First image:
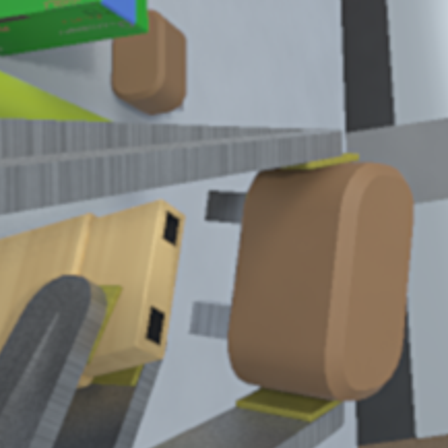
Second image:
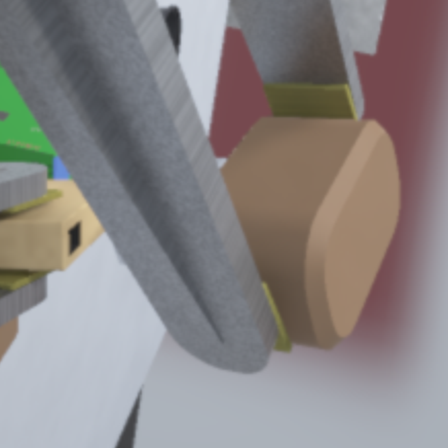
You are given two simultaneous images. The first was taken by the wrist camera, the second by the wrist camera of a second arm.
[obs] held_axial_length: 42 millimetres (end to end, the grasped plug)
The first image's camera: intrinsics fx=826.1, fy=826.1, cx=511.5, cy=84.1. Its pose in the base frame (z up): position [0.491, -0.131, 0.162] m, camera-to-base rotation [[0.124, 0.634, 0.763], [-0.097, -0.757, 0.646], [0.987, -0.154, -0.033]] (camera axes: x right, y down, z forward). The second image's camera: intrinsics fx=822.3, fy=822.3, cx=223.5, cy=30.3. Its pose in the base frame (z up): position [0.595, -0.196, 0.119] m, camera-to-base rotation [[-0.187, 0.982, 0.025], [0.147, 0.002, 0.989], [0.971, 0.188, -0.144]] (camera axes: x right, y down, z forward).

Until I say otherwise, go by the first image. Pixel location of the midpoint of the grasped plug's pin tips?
[204, 260]

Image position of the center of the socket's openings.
[163, 275]

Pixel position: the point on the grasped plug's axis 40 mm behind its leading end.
[372, 279]

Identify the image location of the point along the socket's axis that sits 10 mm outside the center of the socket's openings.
[205, 263]

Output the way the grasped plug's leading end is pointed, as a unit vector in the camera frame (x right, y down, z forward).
[-0.92, 0.00, 0.40]

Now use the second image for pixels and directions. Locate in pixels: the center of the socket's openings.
[93, 221]

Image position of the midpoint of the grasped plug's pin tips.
[153, 206]

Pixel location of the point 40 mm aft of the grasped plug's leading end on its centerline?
[355, 227]

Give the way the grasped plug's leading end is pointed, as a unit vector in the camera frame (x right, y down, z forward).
[-0.88, 0.02, 0.48]

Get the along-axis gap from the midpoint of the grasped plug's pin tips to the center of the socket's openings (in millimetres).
12.4 mm

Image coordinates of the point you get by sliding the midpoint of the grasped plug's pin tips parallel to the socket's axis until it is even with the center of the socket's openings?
[90, 204]

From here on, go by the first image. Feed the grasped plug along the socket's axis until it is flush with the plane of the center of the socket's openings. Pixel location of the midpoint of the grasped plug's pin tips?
[151, 274]

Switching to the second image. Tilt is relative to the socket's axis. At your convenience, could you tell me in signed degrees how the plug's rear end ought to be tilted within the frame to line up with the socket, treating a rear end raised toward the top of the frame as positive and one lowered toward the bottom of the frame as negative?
+4°

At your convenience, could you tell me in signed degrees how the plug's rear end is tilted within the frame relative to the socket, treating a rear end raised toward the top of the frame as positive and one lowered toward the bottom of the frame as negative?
-4°

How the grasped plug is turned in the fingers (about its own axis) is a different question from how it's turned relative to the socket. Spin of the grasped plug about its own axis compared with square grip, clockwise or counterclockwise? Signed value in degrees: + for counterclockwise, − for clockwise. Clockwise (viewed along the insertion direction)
-11

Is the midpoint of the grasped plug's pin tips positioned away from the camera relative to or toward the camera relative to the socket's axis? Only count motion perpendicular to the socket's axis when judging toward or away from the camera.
toward

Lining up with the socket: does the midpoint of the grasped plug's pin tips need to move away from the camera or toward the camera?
away

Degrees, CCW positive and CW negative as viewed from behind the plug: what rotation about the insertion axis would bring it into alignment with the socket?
-23°

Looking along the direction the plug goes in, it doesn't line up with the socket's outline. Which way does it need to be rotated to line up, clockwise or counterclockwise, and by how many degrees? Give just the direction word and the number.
clockwise 23

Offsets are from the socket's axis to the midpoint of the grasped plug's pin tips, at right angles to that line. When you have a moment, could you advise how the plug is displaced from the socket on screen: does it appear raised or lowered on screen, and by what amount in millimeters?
Raised, 3.1 mm

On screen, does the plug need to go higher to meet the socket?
No

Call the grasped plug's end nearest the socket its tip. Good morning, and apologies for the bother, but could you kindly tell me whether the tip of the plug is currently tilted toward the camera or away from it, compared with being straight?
Away
